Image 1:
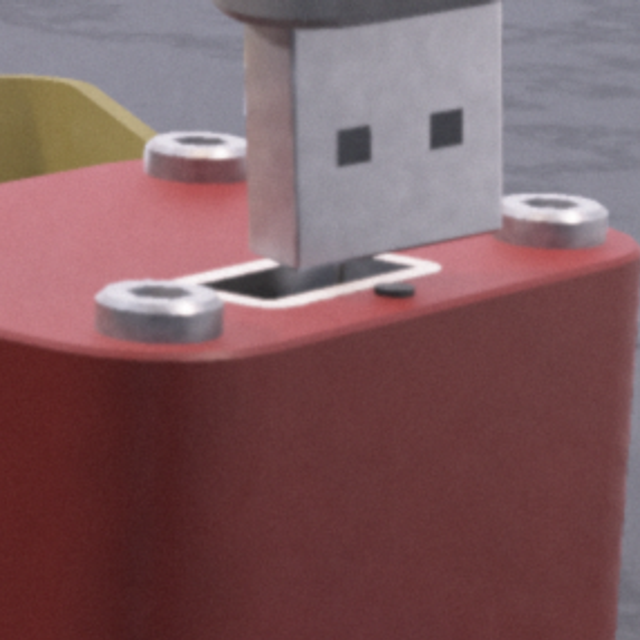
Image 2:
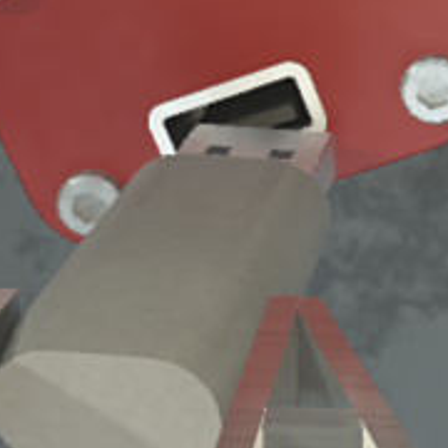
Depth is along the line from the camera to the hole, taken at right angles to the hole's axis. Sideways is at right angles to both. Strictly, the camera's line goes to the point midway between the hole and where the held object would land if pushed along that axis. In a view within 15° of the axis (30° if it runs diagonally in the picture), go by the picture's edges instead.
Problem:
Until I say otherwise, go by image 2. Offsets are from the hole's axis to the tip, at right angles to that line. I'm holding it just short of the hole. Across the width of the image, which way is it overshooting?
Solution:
To the right.
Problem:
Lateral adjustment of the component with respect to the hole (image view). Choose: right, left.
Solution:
Left
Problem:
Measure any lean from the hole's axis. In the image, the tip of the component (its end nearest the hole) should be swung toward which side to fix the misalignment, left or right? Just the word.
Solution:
left
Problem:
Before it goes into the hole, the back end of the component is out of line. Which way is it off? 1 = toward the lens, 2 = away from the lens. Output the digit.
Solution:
2
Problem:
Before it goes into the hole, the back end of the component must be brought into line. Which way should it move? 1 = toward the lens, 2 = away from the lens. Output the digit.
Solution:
1
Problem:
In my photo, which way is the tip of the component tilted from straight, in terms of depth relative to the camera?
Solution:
Toward the camera
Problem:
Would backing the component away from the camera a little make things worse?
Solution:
Yes
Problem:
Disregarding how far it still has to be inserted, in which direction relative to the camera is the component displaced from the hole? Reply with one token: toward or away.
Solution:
away
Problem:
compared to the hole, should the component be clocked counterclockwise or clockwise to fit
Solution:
counterclockwise
